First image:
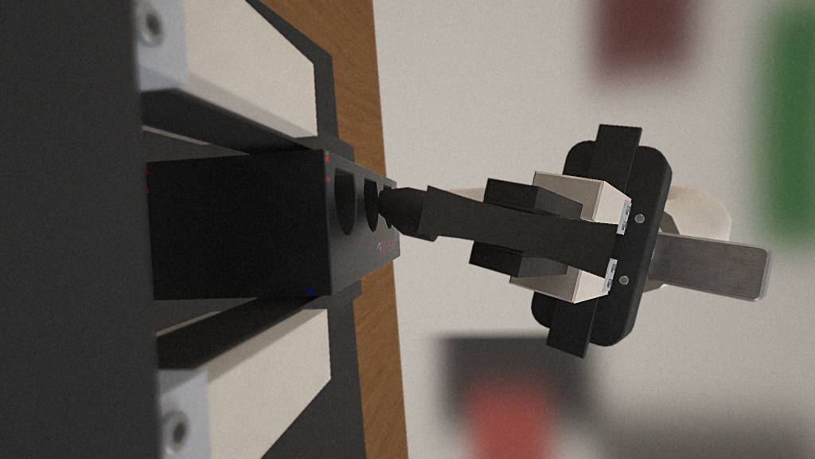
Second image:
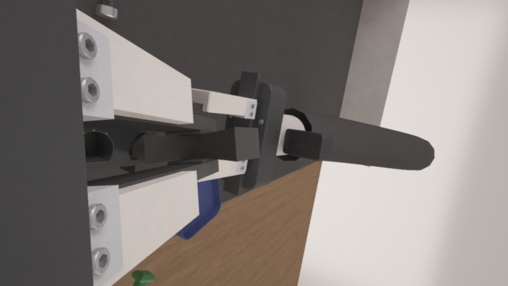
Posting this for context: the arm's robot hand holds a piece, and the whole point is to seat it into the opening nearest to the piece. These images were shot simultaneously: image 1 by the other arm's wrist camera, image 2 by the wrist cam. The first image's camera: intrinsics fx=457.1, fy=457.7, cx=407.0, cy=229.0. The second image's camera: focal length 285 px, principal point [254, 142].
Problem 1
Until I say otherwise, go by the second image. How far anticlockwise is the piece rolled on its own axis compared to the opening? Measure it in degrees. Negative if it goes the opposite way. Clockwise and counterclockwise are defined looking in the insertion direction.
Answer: 0
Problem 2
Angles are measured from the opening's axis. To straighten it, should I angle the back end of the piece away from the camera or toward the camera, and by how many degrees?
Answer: Toward the camera, 3 degrees
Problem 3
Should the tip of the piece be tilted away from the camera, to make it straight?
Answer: Yes
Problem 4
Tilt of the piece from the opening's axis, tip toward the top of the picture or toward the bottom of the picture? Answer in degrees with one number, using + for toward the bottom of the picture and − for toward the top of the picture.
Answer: +17
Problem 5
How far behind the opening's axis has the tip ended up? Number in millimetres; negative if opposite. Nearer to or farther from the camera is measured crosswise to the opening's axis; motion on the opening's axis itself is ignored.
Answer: -6
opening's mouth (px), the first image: [371, 199]
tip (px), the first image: [382, 199]
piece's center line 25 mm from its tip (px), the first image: [447, 213]
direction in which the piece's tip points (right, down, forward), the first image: [-0.94, -0.22, 0.28]
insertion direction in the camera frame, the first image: [-0.99, 0.05, 0.14]
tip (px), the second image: [138, 150]
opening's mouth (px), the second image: [145, 149]
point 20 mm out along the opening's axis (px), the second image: [164, 156]
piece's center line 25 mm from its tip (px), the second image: [168, 148]
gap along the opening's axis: 3 mm
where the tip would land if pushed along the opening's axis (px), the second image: [136, 149]
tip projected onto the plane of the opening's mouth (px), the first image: [375, 199]
